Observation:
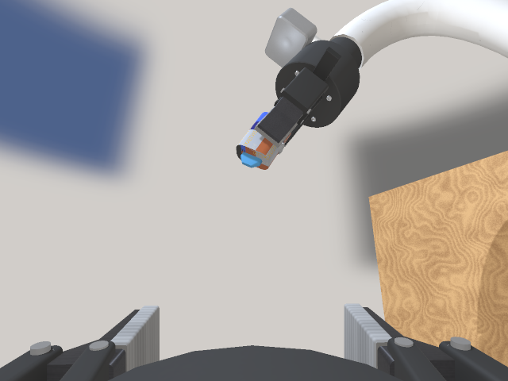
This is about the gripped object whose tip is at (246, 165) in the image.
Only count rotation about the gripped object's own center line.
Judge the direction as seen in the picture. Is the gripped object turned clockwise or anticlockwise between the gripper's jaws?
anticlockwise

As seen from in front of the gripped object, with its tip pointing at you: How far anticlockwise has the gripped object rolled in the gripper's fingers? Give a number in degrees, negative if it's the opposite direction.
20
